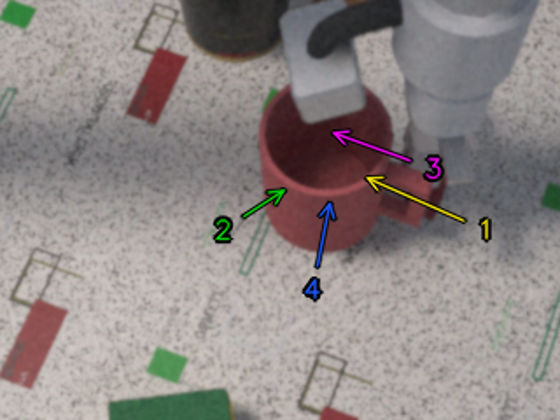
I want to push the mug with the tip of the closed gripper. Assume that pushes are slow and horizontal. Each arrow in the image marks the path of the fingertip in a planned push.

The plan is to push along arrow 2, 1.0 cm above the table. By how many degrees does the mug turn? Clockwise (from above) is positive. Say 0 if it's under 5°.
17
